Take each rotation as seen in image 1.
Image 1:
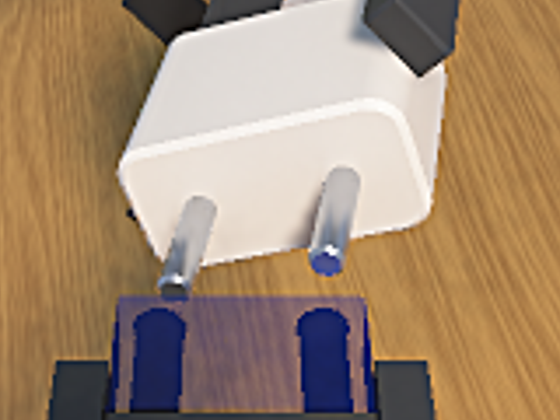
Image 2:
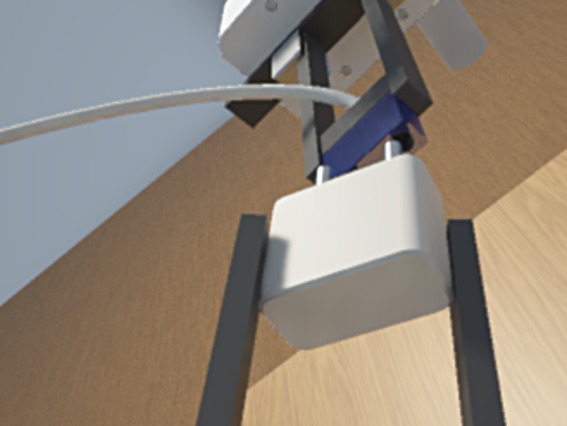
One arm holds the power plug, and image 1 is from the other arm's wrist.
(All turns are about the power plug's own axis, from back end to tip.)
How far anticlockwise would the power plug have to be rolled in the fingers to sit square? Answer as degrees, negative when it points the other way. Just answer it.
26

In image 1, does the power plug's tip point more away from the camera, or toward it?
toward

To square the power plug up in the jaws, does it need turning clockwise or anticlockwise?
anticlockwise
